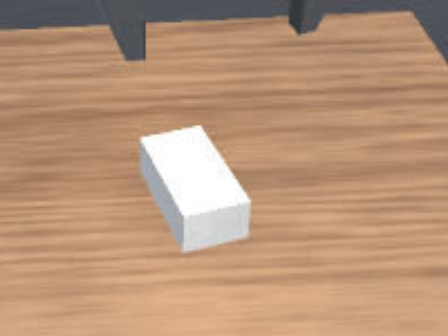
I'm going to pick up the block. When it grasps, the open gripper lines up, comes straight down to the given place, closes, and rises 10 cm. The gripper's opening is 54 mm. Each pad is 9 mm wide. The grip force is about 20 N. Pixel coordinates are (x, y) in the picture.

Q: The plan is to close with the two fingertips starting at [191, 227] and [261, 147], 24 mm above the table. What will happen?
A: The fingers miss it, and close on air.
